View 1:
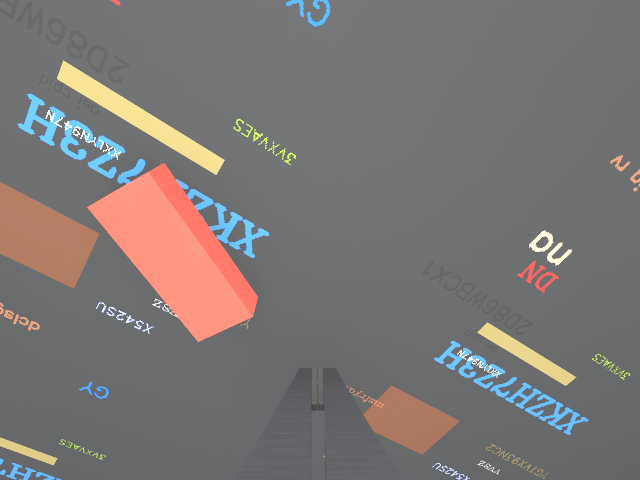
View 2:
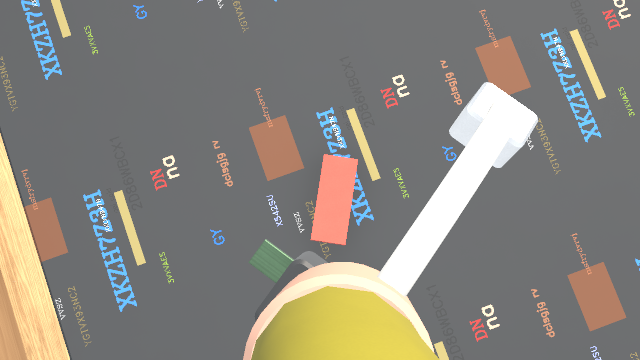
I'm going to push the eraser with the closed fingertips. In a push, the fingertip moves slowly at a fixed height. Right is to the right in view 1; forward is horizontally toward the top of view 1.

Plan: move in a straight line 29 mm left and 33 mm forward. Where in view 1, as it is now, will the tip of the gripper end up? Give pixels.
(231, 297)

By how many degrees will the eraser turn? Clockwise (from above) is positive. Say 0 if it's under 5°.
0
